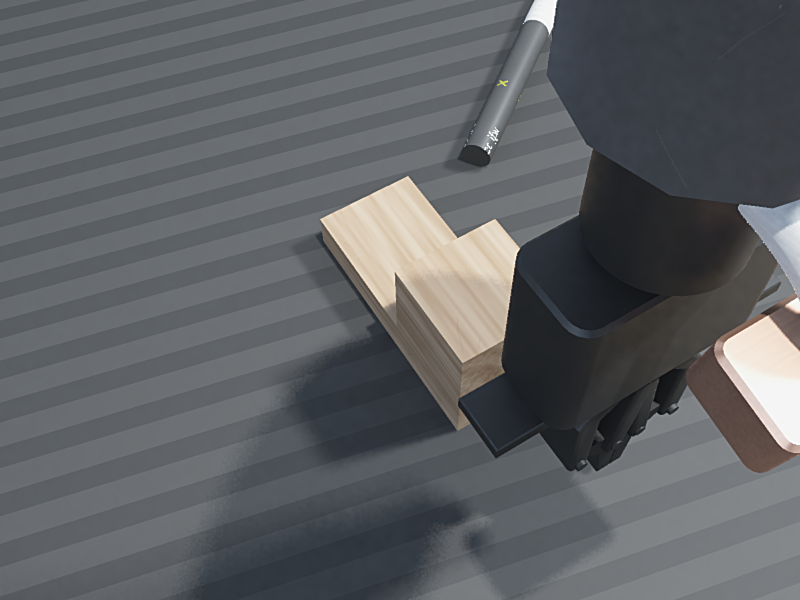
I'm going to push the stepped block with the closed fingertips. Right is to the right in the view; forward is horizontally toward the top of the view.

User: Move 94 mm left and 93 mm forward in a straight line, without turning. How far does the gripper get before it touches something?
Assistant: About 40 mm
